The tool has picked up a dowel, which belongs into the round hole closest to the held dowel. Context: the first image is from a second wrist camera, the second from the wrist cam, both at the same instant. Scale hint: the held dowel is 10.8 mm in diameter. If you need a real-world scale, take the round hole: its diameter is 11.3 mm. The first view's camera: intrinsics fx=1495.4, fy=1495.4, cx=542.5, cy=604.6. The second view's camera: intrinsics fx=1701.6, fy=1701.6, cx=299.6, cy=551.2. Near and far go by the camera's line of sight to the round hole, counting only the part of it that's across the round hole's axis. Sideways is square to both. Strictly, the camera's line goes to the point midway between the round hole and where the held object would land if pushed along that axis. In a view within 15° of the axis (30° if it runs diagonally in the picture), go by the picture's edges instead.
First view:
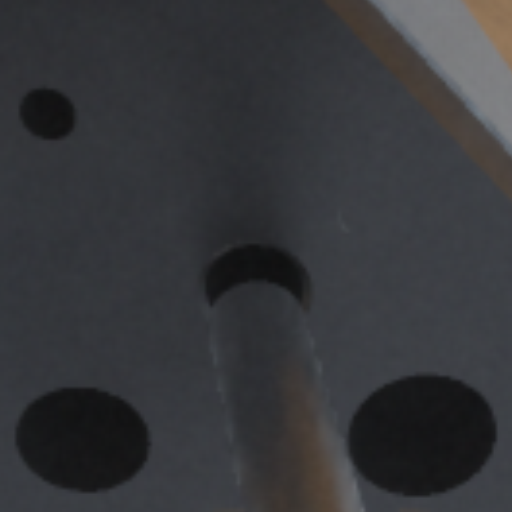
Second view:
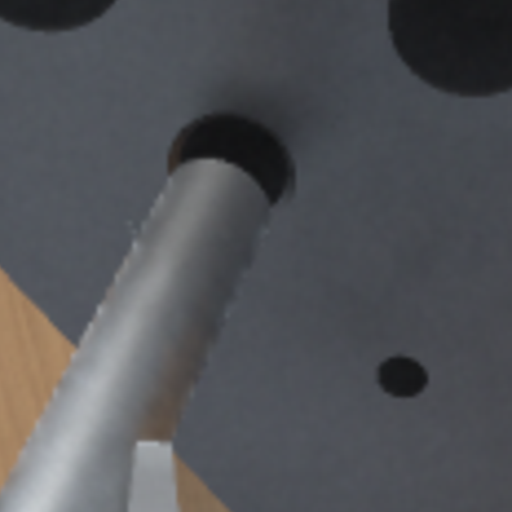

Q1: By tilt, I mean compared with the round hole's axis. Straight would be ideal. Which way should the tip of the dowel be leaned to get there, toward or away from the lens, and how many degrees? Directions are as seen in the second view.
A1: Away from the lens, 6.3°
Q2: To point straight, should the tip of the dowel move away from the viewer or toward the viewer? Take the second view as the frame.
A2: away
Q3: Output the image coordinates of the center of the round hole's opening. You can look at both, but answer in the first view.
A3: [254, 292]
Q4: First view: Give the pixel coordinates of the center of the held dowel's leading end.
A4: [257, 325]
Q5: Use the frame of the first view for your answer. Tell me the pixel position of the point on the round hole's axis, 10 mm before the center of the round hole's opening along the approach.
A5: [258, 339]
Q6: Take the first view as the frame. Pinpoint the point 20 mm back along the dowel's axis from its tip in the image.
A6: [279, 414]
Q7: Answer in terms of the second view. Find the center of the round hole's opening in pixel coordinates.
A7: [231, 173]
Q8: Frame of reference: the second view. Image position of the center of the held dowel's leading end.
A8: [217, 206]
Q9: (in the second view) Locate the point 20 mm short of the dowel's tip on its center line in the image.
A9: [153, 335]
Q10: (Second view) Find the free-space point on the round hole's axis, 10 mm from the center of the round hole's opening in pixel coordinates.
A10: [210, 224]
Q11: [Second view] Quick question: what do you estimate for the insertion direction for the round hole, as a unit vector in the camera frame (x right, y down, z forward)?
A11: [0.17, -0.66, 0.73]
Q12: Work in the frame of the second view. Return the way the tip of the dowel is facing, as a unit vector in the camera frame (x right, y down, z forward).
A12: [0.25, -0.71, 0.66]
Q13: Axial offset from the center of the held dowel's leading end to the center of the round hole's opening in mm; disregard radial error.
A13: 6.9 mm
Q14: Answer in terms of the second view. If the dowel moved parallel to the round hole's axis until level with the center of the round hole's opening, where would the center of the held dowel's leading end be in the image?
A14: [231, 171]
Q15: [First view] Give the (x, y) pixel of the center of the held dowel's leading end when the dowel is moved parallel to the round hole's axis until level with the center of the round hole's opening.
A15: [255, 294]
